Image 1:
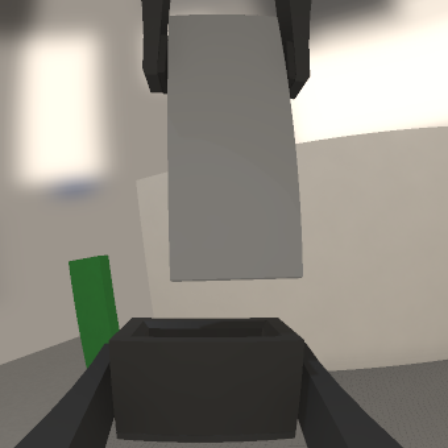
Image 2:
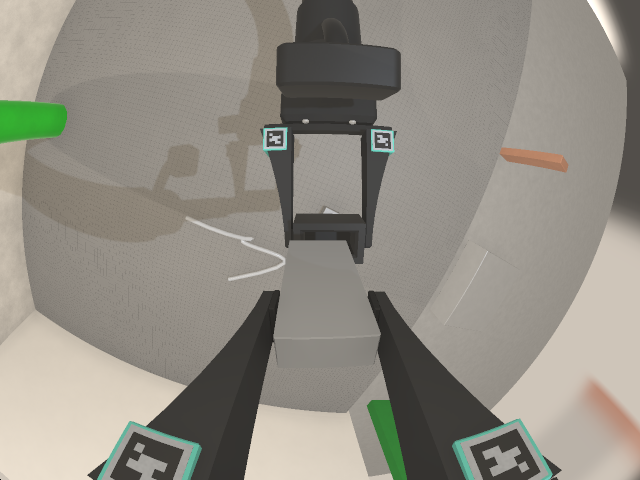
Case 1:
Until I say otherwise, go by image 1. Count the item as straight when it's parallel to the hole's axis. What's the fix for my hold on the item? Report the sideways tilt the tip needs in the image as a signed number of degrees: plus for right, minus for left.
-2°

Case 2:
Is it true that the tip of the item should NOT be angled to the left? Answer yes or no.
no

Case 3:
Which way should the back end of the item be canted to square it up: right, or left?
It should be canted right.

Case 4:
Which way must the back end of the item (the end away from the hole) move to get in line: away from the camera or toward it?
Toward it

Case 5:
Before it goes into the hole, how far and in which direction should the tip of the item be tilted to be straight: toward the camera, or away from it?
2° away from the camera

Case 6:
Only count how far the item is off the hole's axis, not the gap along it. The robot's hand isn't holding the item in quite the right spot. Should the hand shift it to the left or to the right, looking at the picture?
It should shift it to the left.

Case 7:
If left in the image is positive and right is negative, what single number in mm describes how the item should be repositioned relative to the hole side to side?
+8.1 mm
